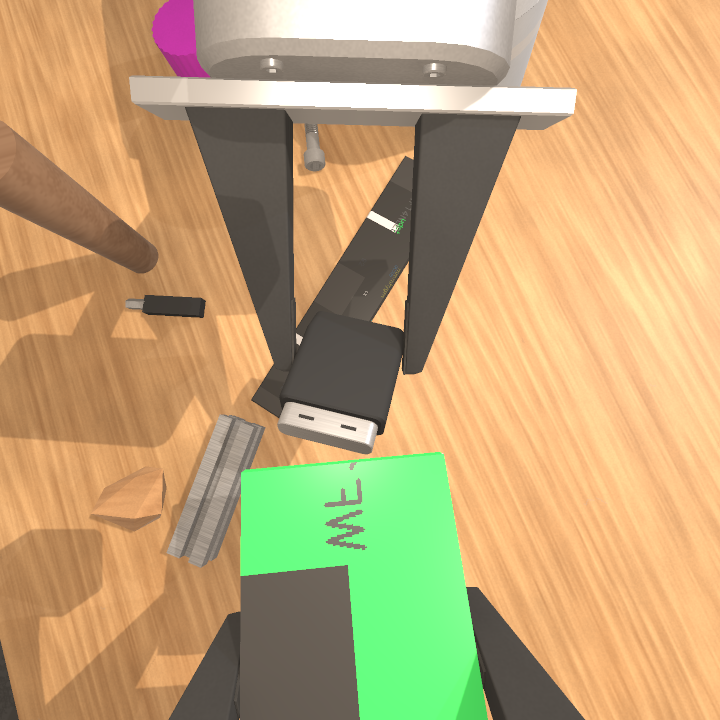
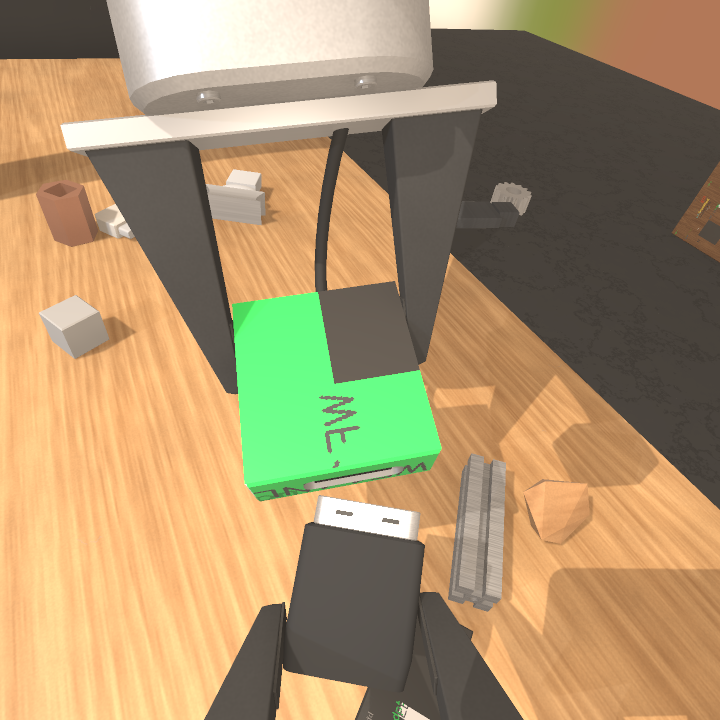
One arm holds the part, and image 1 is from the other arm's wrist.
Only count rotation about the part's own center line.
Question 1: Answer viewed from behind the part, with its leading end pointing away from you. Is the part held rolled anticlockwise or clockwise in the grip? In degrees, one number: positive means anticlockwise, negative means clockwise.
1

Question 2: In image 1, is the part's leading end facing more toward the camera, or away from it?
Toward
